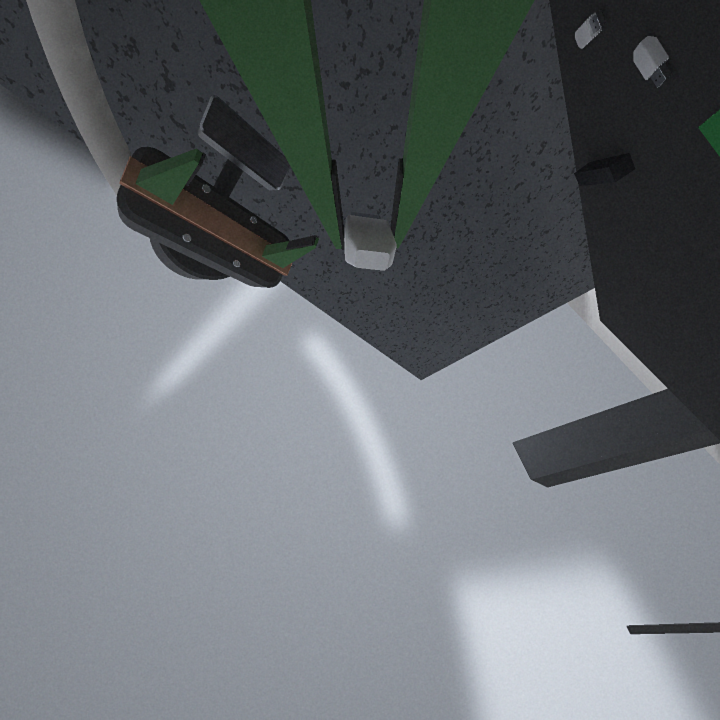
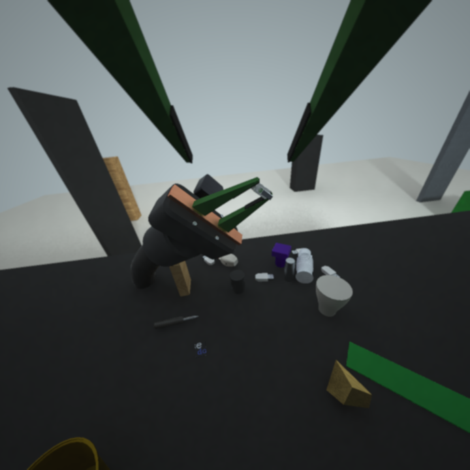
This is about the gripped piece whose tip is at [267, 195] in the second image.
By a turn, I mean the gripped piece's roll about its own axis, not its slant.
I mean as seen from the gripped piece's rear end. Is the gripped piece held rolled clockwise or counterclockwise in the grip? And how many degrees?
Clockwise, 9°
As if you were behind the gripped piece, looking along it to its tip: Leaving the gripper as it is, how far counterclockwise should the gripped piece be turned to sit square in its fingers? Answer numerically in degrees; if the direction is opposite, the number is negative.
9
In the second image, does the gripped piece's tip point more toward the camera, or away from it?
Toward
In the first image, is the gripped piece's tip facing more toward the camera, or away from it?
Away
